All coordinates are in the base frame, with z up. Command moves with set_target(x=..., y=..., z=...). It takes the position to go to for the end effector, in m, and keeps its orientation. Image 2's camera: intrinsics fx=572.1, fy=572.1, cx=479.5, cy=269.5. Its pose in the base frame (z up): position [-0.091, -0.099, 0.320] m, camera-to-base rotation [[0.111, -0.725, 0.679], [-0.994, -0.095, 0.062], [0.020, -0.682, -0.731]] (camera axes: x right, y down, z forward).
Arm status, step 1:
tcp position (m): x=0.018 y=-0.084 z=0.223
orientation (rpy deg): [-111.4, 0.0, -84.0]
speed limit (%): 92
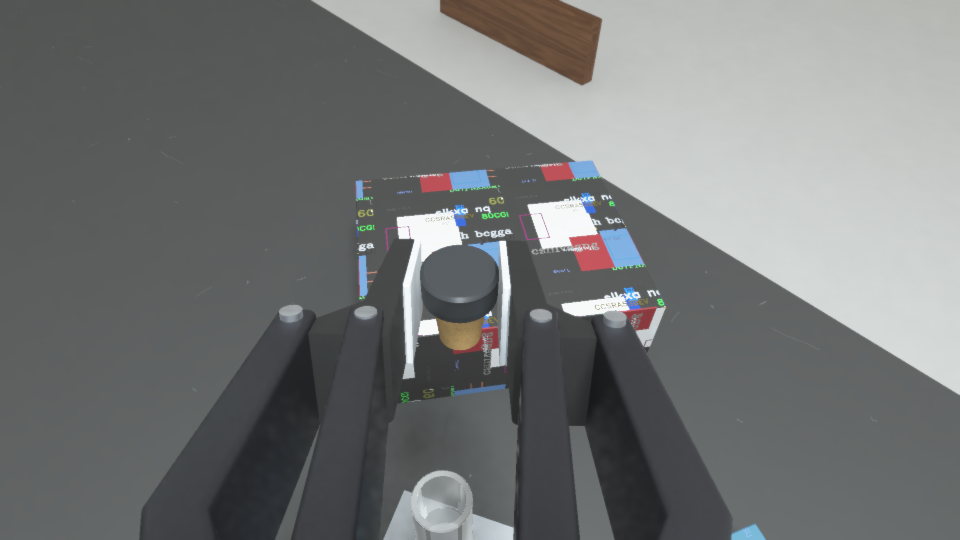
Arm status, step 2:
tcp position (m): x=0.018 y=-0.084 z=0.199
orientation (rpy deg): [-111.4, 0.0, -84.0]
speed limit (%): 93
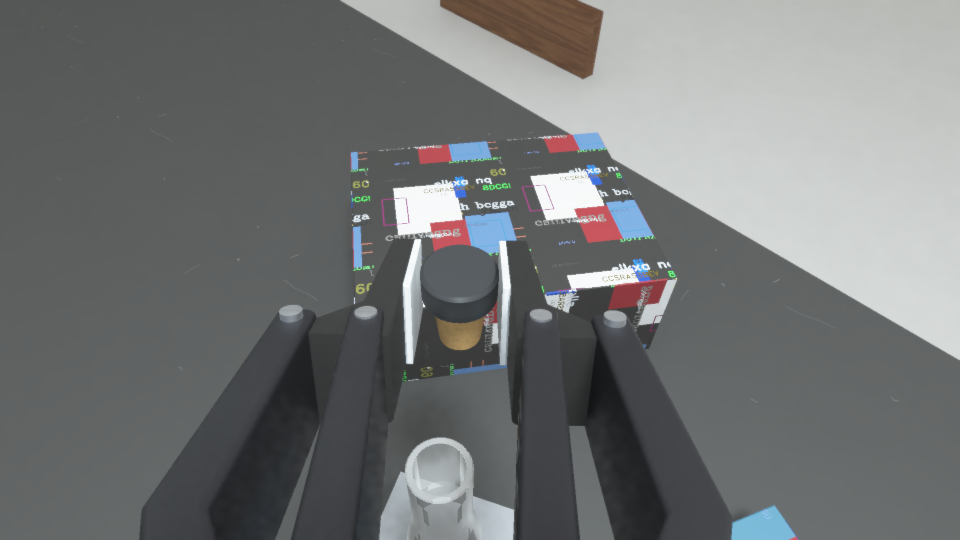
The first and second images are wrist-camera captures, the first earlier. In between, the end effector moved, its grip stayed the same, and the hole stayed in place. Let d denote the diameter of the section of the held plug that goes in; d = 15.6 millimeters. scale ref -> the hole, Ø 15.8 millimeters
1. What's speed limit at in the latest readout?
93%

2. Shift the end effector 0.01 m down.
set_target(x=0.018, y=-0.084, z=0.189)
